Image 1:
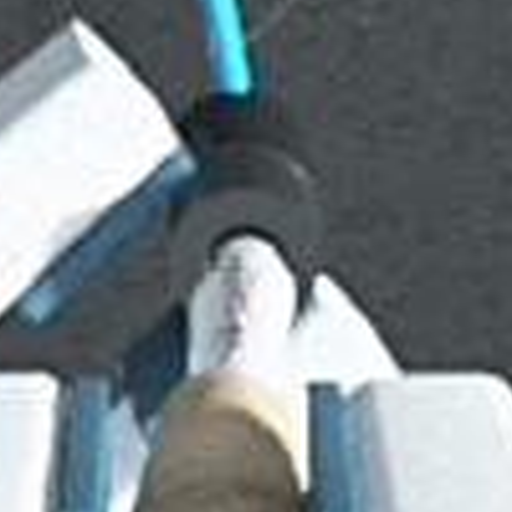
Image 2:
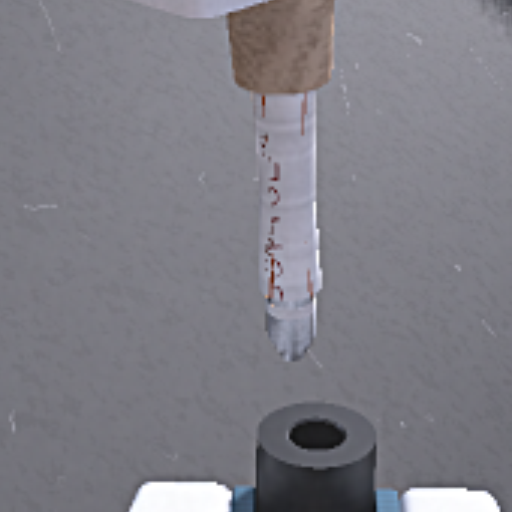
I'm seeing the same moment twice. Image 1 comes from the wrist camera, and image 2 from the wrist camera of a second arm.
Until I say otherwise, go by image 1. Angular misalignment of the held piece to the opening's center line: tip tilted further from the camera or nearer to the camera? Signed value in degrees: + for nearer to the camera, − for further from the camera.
-0.2
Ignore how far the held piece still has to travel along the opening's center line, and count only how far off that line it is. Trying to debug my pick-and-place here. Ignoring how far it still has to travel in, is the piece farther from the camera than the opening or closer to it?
Closer
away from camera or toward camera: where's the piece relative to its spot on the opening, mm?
toward camera, 3 mm
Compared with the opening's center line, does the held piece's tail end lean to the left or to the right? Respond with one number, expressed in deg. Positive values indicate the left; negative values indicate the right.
3.6
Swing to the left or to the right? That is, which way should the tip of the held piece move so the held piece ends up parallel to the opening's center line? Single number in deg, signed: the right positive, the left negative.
-3.6
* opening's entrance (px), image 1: (244, 262)
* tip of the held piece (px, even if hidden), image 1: (247, 256)
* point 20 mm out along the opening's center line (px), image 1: (250, 373)
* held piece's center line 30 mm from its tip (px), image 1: (227, 436)
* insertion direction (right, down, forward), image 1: [0.06, -0.19, 0.98]
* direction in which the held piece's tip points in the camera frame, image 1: [0.13, -0.19, 0.97]
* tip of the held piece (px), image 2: (292, 354)
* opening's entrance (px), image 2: (316, 433)
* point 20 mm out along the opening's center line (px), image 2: (321, 251)
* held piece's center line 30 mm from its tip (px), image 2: (282, 73)
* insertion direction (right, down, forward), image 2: [0.00, 0.93, 0.37]
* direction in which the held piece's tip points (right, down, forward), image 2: [0.05, 0.91, 0.41]
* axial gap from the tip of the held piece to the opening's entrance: 7 mm
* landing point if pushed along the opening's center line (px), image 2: (291, 420)
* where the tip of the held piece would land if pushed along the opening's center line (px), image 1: (245, 219)
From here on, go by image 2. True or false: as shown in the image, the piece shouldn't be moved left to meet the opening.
True
